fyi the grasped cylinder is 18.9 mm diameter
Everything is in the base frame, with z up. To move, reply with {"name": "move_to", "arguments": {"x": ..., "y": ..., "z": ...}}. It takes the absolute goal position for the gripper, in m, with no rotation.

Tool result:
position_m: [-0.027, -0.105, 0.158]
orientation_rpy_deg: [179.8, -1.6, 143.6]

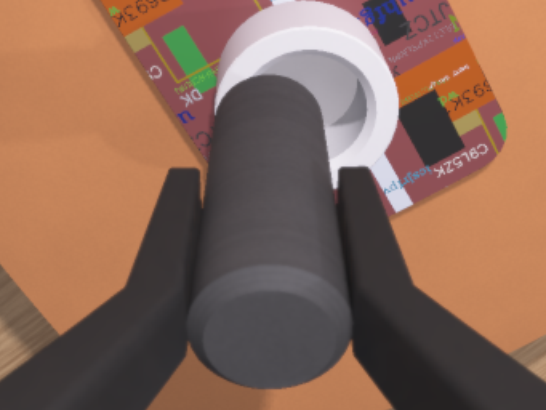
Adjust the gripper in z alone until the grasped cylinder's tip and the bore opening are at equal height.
{"name": "move_to", "arguments": {"x": -0.027, "y": -0.105, "z": 0.153}}
